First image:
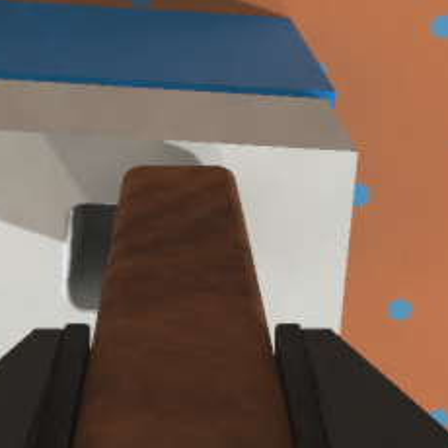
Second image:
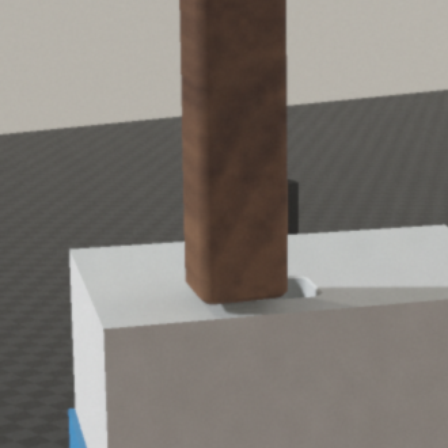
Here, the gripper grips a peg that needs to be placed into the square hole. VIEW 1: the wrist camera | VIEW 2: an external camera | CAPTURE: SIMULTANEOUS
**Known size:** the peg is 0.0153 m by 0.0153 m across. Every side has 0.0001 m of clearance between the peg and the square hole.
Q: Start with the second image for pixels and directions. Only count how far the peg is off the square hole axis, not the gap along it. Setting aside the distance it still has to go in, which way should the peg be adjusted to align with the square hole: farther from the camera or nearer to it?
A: Farther
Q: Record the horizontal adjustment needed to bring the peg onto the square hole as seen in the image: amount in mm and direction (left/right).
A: 6.0 mm right
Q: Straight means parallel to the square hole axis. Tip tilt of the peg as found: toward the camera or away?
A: As found, the tip is tilted 3° away from the camera.
